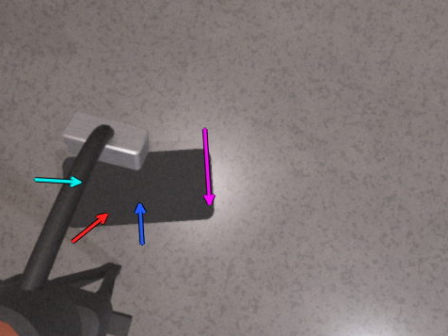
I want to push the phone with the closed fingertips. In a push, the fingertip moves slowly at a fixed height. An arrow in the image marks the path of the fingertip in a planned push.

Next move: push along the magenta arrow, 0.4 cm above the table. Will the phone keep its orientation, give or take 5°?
No
